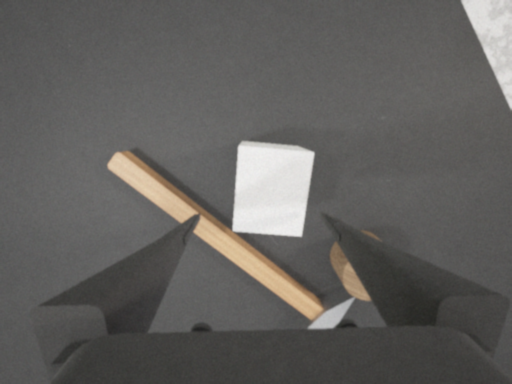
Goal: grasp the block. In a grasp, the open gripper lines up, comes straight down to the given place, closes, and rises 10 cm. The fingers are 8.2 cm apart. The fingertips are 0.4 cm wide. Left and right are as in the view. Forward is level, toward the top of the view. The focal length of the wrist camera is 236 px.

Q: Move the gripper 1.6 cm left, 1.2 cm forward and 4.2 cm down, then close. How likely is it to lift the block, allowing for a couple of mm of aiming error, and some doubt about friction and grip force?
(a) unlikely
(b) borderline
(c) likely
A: a

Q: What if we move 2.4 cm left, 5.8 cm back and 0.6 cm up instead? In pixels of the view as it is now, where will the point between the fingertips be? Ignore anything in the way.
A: [226, 293]

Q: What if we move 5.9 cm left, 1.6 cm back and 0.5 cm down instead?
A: [178, 233]

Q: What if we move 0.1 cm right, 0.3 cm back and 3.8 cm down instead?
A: [259, 202]

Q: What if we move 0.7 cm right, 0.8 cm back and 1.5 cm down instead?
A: [269, 217]
